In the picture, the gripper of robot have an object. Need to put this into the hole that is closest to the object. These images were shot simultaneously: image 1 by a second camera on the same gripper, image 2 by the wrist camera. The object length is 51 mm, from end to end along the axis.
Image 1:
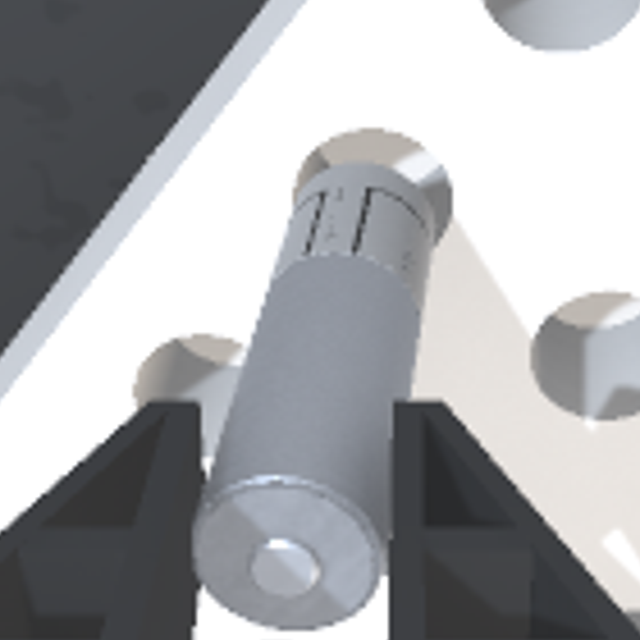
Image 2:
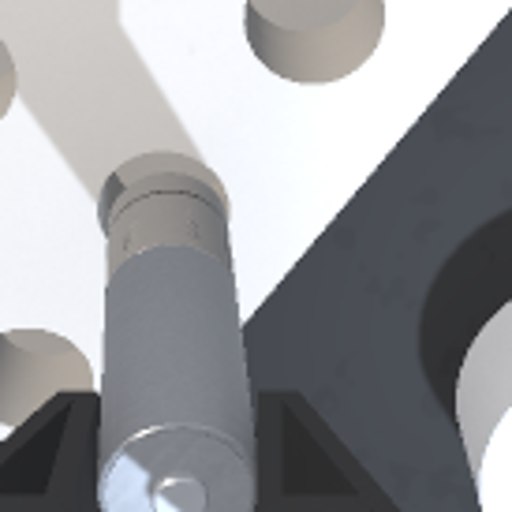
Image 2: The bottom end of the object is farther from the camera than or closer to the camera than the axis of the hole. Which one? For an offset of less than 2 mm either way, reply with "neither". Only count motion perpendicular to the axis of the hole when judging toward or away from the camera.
neither
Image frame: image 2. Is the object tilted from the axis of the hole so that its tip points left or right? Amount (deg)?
3° left
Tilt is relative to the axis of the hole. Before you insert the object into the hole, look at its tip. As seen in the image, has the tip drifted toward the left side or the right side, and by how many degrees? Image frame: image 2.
The left side, 3 degrees
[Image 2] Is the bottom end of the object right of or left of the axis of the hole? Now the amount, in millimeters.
0.6 mm right
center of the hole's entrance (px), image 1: (373, 200)
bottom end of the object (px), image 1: (363, 224)
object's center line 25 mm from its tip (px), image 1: (330, 365)
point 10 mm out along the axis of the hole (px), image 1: (366, 250)
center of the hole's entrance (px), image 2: (163, 211)
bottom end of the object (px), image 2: (168, 224)
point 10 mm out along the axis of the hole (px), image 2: (161, 251)
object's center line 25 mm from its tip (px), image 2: (172, 337)
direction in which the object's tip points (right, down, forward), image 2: [-0.09, -0.46, 0.88]
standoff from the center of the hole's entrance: 4.2 mm
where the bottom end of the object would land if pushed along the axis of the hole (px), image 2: (169, 208)
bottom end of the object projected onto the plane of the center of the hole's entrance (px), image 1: (366, 204)
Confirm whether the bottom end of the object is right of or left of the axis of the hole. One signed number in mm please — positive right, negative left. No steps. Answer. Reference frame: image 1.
-0.6
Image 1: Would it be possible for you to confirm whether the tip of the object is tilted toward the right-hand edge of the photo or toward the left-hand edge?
It is tilted toward the right-hand edge.
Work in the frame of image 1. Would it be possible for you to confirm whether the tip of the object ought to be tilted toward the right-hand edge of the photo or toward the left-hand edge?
It ought to be tilted toward the left-hand edge.
